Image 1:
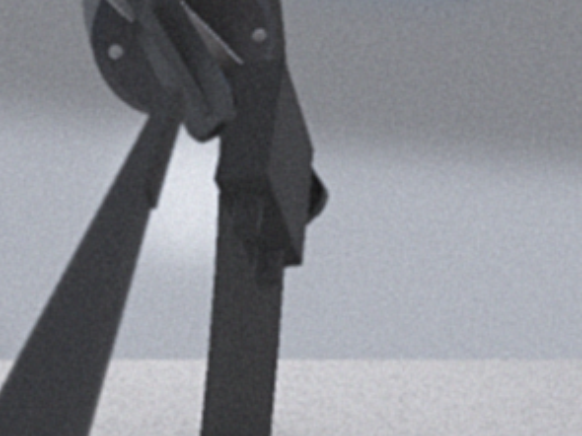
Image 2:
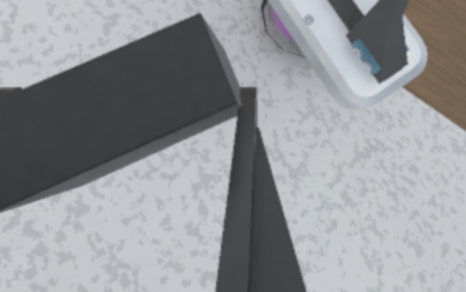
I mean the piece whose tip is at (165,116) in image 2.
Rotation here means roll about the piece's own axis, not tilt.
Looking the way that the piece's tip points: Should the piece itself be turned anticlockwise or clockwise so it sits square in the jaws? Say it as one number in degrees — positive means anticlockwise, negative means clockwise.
-23.7
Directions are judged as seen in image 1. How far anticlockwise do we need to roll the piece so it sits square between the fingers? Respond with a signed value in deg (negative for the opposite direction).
23.7
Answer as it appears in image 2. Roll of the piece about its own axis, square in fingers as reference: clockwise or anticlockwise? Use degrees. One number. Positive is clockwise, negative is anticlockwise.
-23.7
